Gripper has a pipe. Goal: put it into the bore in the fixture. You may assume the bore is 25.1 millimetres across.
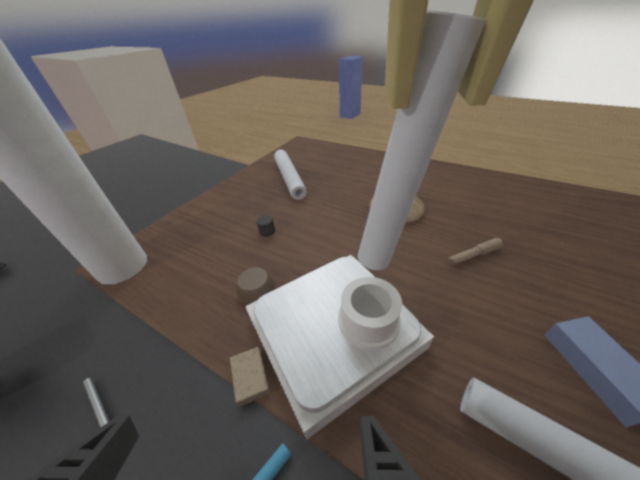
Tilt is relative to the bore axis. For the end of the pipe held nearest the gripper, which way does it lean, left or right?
right
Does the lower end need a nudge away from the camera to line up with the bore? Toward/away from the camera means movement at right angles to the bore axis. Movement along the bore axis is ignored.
no
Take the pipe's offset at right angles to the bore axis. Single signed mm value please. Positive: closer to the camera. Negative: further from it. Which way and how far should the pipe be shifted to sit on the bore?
20
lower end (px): [373, 258]
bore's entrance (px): [371, 300]
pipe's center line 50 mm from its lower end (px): [396, 188]
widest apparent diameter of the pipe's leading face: 32 px
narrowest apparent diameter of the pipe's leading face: 22 px
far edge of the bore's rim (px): [372, 284]
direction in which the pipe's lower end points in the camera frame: [-0.11, 0.74, 0.66]
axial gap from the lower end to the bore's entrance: 17 mm
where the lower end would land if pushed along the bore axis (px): [371, 275]
